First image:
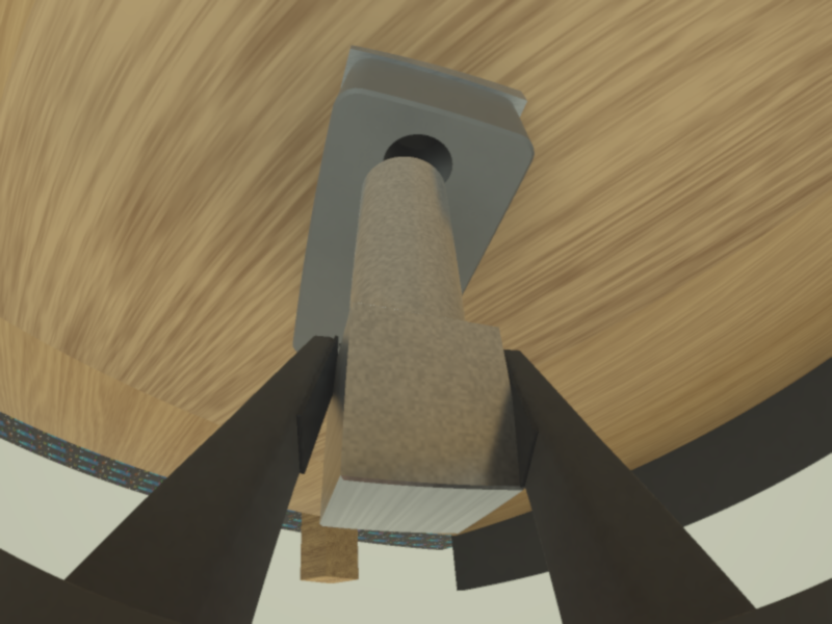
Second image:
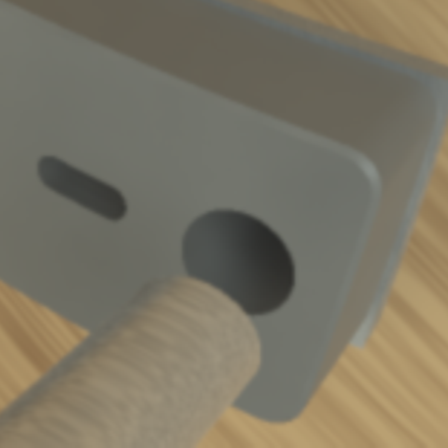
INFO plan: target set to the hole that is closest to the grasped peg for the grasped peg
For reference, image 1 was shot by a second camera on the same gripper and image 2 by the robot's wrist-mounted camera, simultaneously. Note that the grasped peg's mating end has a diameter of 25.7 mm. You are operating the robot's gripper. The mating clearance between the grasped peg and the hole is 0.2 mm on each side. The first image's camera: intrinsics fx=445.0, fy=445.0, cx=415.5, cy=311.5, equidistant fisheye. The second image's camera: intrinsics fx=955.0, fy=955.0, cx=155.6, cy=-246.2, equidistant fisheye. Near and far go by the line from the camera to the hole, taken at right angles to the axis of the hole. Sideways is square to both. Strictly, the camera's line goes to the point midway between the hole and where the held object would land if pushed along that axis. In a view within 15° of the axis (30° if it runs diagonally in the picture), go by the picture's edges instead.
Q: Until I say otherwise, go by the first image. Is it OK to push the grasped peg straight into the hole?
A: Not yet. Tilt the grasped peg's tail end 2° left, pivoting on its leading end. Shift the grasped peg 0.004 m right and 0.008 m away from the camera. Then slide it straight in.
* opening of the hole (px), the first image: (417, 165)
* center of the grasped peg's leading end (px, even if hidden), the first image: (403, 190)
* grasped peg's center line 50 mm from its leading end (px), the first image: (406, 312)
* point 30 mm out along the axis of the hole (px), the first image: (417, 210)
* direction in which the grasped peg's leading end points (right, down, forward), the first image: [-0.03, -0.75, 0.67]
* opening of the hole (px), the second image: (236, 263)
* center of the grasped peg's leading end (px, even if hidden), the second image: (198, 330)
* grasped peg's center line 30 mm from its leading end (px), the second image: (103, 429)
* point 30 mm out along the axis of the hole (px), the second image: (163, 337)
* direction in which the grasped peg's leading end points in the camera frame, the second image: [0.51, -0.07, 0.86]
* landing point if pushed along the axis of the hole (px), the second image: (270, 253)
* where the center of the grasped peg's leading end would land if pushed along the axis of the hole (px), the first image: (406, 146)
